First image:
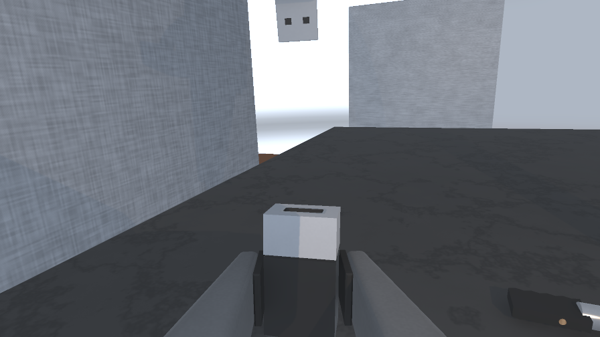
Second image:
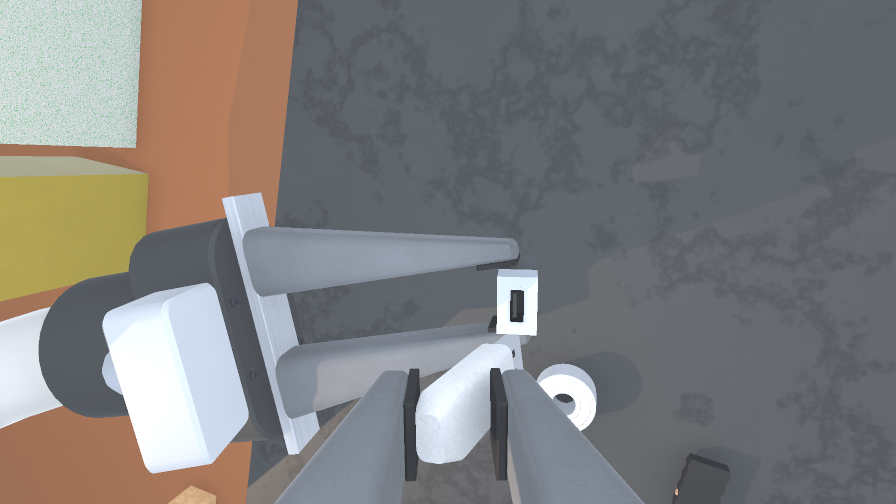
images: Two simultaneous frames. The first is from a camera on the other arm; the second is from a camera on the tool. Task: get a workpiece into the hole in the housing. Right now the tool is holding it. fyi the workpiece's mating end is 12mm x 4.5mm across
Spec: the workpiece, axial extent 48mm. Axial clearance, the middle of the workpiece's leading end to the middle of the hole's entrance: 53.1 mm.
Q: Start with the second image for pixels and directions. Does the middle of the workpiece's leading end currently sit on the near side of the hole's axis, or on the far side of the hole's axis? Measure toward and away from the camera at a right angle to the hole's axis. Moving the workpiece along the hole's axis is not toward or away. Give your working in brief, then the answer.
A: The second image: tip at (514, 355), hole at (517, 306)
The first image: tip at (298, 40), hole at (303, 210)
Let g be the gap along the axis, d the offset away from the second image's camera, and s the offset to the right in the second image
s ≈ 0.0 mm
In the second image it looks 13.6 mm out along the axis: 0.29 g + 0.96 d = 13.6
In the first image it looks 51.6 mm out along the axis: 0.97 g - 0.05 d + 0.24 s = 51.6
Solving: g = 53.1 mm, d = -1.9 mm
=> Near side
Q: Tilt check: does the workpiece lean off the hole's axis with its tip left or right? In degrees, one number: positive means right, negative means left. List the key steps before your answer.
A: Tip at (514, 355)
30 mm back along its center line: (467, 400)
If it were straight, that would be at (511, 407)
The difference has a component of 44.8 px left
At about 4.48 px/mm, that's 44.8 / 4.48 = 10.0 mm
Its rear end leans asin(10.0 / 30) = 19° that way, so its tip points right
=> +19
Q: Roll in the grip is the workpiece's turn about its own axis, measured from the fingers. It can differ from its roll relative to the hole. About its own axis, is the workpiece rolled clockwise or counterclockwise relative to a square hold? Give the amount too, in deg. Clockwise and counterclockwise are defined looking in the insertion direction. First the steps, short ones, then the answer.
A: Across its tip, its midline runs from (511, 334) to (517, 376)
Square in the fingers, that would run from (514, 334) to (514, 375)
So it's rolled about 8° counterclockwise
=> 8° counterclockwise
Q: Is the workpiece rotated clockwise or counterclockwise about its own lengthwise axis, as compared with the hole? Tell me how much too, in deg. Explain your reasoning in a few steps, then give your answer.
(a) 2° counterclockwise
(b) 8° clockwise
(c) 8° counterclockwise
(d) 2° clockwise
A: Across its tip, its midline runs from (511, 334) to (517, 376)
Matched to the hole, that would run from (514, 334) to (514, 375)
So it's rolled about 8° counterclockwise
=> c
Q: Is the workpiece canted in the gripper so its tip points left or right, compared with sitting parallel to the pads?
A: Right
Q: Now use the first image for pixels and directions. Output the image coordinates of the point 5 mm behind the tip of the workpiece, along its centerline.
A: (297, 23)
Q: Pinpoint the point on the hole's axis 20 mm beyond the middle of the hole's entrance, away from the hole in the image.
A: (304, 148)
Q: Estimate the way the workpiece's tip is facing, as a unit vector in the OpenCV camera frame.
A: [0.06, 0.90, 0.44]
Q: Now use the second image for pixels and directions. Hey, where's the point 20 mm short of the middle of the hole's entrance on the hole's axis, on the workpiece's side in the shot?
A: (516, 323)
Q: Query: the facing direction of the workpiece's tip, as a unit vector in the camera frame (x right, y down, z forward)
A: [0.47, -0.17, 0.87]
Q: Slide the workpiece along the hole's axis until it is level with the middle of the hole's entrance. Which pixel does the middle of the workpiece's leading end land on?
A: (517, 301)
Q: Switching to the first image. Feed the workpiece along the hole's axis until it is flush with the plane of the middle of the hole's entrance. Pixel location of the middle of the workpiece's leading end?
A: (297, 209)
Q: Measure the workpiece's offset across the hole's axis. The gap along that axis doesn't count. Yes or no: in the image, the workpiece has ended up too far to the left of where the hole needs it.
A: Yes
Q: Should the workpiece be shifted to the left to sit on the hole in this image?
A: No
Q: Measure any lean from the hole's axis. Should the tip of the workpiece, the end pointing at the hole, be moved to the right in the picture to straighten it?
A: No
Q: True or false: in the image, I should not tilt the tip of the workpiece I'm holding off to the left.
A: False
